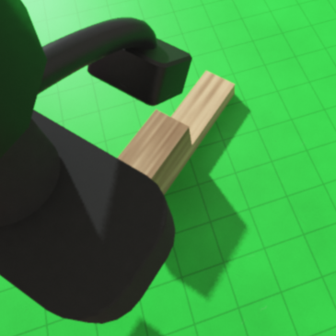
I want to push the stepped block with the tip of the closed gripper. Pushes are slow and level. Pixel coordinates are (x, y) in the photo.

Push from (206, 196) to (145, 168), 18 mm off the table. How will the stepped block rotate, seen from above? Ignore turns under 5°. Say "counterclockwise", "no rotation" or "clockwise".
clockwise

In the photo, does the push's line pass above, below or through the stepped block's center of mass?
Below it
